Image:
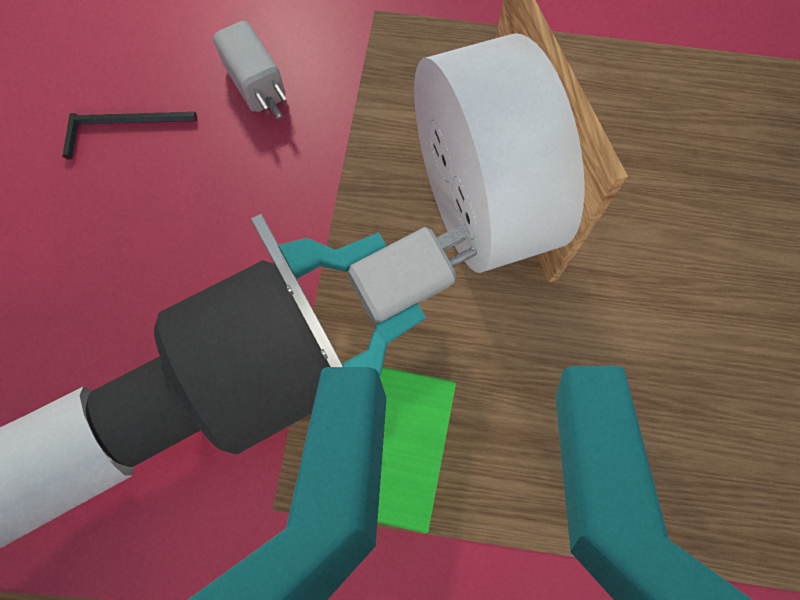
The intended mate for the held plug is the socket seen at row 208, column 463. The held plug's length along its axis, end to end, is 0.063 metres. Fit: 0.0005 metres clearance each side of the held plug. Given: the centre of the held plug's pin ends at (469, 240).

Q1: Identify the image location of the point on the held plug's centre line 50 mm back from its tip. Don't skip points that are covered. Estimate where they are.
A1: (384, 285)
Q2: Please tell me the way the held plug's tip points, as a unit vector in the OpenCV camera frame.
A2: [0.87, -0.47, 0.16]
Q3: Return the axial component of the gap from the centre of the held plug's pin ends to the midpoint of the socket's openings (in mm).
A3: 2 mm
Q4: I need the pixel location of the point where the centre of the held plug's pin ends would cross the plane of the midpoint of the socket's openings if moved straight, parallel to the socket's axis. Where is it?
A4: (472, 239)
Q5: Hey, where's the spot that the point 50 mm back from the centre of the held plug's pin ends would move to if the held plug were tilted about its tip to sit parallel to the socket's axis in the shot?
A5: (377, 269)
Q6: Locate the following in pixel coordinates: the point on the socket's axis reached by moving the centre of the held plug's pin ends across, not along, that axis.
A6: (460, 209)
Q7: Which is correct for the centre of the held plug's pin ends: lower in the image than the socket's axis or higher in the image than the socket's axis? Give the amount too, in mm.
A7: lower, 17 mm
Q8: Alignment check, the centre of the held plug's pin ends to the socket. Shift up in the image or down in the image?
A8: up
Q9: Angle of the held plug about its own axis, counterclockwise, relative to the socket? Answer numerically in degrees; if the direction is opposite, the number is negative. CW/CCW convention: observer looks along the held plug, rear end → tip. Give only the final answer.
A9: -13
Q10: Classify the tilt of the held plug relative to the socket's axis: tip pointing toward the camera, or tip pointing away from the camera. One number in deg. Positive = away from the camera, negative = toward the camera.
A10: +4
